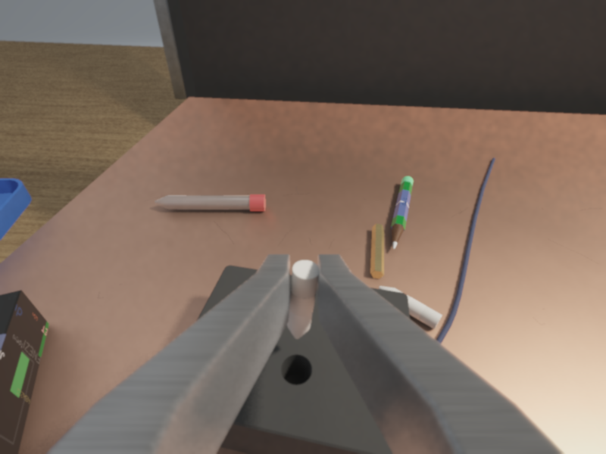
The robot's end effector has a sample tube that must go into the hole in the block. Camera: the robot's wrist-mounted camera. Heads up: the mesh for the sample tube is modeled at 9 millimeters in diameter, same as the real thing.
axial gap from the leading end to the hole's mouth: 0.0101 m
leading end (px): (297, 336)
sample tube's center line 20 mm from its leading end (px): (301, 303)
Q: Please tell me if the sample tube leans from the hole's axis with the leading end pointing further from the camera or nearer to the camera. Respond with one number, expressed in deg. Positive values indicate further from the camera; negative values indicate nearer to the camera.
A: -2
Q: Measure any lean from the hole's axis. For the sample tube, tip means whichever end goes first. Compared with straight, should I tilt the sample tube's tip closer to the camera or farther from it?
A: Farther from the camera.
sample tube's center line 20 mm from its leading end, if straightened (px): (297, 305)
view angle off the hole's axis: 27 degrees
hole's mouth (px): (296, 369)
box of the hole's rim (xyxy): [281, 354, 312, 384]
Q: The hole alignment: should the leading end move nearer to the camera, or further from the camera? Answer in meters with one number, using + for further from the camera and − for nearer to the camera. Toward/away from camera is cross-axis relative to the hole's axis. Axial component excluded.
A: -0.0083
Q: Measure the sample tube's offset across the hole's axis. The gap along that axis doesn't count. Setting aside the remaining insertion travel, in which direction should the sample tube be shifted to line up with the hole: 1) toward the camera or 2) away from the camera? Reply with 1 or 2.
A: 1
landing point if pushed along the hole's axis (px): (296, 349)
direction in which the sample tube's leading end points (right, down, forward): [-0.09, 0.80, 0.59]
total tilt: 5 degrees
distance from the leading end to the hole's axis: 0.0083 m
